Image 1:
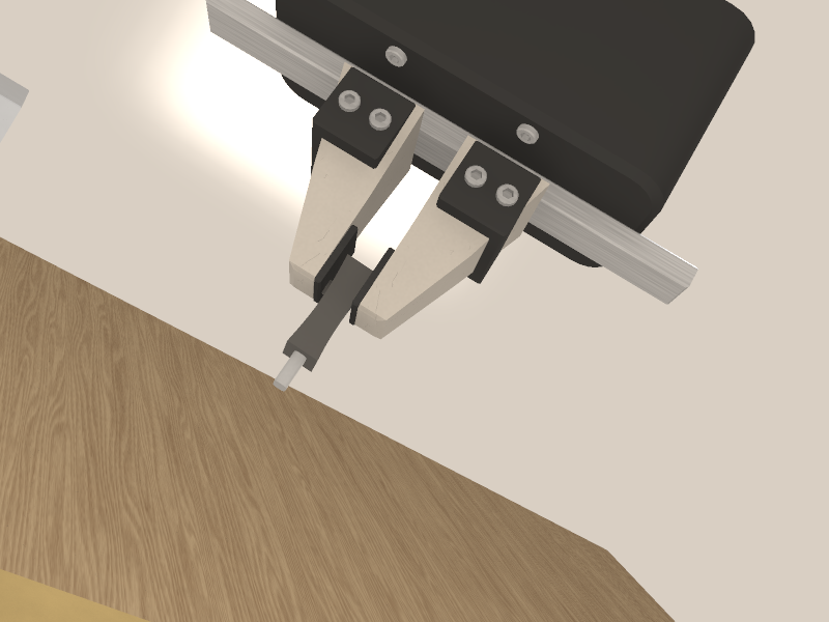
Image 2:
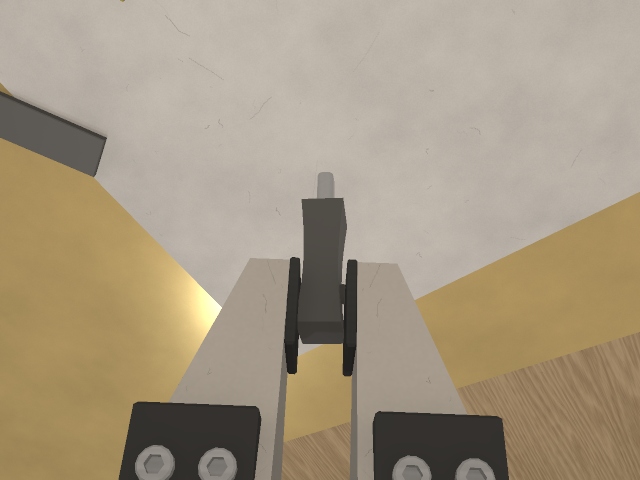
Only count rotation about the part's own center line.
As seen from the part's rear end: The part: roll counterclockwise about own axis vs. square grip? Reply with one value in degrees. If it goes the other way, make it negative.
6

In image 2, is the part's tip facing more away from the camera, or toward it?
away
